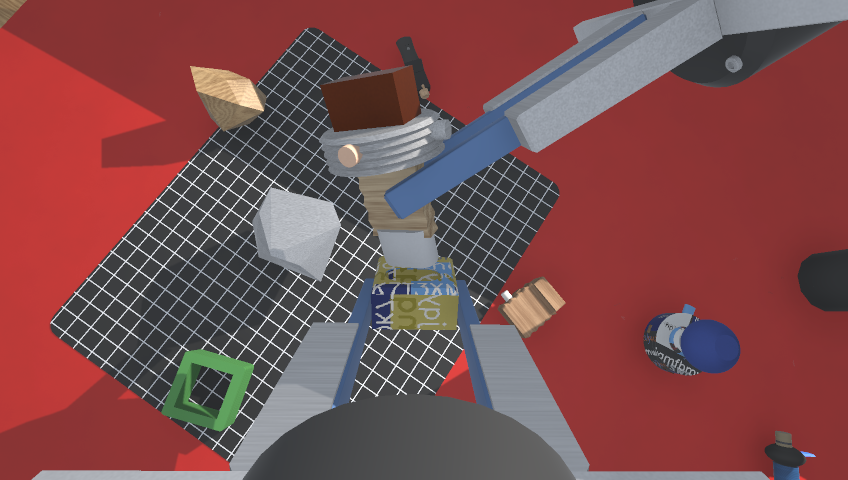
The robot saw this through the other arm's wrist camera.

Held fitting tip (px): (412, 260)
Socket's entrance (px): (412, 274)
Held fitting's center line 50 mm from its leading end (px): (382, 142)
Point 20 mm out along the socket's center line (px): (413, 231)
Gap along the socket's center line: 0.0092 m
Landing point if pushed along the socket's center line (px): (411, 279)
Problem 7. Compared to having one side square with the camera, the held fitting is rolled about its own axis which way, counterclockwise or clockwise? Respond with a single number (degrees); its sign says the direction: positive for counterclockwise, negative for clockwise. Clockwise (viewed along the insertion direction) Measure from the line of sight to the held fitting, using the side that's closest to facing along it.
-32
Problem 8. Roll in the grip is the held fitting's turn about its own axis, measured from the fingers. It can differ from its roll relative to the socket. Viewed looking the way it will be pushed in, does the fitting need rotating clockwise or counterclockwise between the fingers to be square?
counterclockwise
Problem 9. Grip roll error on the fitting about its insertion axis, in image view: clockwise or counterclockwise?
clockwise
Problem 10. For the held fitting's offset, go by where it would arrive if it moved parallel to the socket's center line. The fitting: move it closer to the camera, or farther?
Farther
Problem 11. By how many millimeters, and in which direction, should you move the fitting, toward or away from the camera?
4.9 mm away from the camera
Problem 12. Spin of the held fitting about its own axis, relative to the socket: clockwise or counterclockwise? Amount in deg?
Clockwise, 25°
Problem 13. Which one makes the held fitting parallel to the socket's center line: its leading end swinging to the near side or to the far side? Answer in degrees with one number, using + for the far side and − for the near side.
-6
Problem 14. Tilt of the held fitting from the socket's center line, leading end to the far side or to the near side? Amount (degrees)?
Far side, 6°
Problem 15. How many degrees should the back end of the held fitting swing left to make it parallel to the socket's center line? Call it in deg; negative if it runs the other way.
-13
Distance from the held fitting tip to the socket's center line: 0.0049 m
